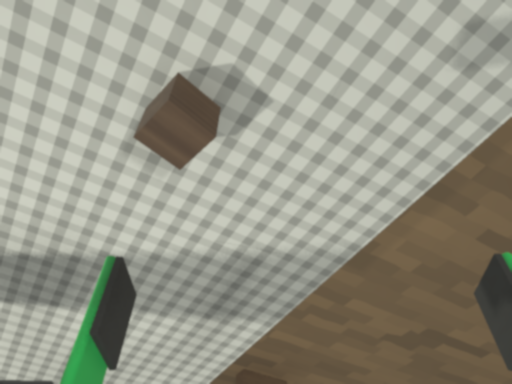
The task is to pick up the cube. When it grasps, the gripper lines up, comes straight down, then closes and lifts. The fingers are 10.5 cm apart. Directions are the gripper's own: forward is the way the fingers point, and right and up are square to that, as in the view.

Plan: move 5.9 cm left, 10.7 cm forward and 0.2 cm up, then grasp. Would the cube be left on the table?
Yes

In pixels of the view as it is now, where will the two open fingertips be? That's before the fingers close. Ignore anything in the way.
(64, 100) and (275, 96)
